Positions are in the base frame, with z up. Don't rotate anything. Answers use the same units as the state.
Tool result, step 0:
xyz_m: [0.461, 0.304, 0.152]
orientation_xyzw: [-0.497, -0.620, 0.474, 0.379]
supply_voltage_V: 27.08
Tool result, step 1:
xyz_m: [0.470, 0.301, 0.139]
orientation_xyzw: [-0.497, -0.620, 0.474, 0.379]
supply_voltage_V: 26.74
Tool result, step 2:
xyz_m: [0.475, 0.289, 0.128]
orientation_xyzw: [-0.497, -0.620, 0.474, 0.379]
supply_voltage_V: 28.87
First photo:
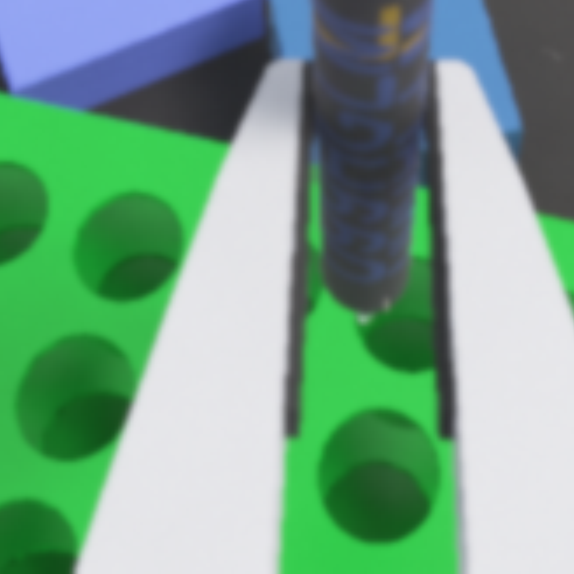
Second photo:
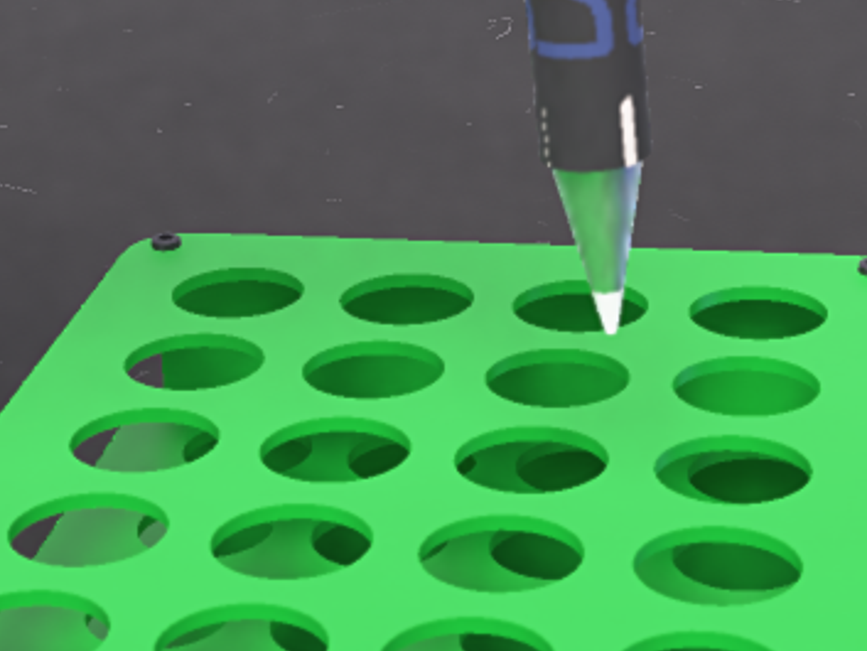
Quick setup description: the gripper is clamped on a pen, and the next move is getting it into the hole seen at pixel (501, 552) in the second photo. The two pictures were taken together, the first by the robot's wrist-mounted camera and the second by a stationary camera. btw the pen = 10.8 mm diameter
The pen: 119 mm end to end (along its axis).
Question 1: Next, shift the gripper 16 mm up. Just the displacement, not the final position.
[0.000, 0.000, 0.016]
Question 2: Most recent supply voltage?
28.87 V
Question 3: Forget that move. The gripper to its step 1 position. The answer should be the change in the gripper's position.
[-0.005, 0.012, 0.011]
